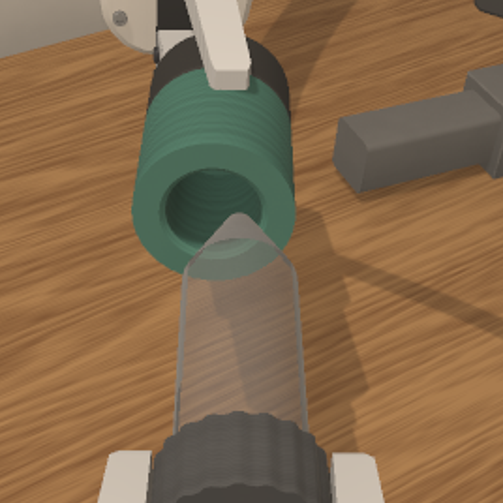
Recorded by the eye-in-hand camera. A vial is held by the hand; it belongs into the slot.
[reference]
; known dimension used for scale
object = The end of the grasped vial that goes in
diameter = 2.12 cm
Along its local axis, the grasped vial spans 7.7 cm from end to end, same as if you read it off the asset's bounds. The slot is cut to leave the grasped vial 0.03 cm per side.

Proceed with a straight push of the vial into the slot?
No. Shift the vial 5.5 mm left and 15.6 mm away from the camera. Then slide it straight in.
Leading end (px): (239, 224)
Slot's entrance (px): (213, 215)
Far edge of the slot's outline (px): (212, 254)
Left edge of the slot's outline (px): (164, 213)
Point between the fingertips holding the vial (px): (241, 469)
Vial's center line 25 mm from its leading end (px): (240, 306)
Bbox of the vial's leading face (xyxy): [226, 213, 252, 235]
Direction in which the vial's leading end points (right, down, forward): [-0.01, -0.66, 0.75]
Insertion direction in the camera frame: [0.01, -0.65, 0.76]
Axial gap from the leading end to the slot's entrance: 25.9 mm
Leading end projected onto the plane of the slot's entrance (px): (240, 155)
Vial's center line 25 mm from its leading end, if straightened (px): (237, 304)
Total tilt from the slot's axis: 1°
